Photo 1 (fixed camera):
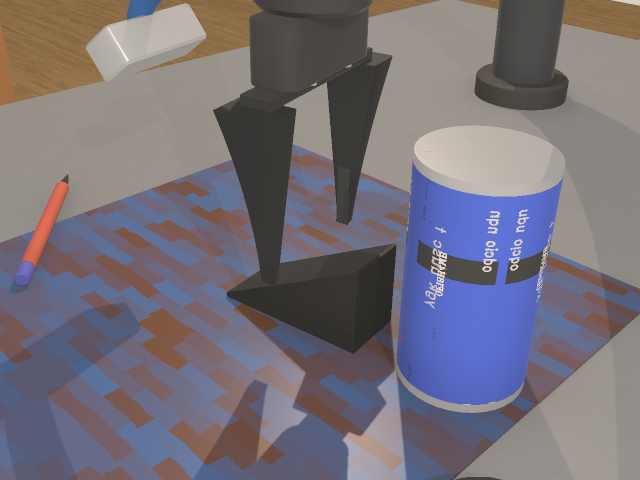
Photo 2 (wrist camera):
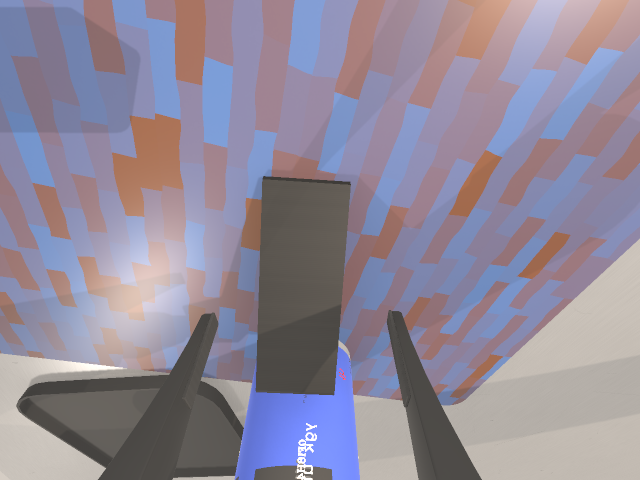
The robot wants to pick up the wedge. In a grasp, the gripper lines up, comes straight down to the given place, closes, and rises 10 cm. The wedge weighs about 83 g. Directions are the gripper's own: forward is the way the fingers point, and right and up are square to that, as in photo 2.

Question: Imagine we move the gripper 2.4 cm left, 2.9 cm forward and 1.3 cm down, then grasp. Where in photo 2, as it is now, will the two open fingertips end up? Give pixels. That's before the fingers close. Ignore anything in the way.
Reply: (192, 290) and (330, 288)

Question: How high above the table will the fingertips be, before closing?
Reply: 1.0 cm

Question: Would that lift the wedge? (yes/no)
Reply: no

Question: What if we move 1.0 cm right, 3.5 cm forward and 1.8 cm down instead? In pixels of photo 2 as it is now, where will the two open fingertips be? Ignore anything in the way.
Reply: (259, 287) and (391, 285)

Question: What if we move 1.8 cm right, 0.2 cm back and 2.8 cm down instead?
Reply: (265, 358) and (419, 356)

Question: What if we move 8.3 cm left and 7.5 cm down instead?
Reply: (104, 401) and (229, 400)

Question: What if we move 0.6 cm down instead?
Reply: (220, 327) and (385, 324)

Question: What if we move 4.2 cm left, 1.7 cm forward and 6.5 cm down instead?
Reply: (179, 365) and (300, 363)
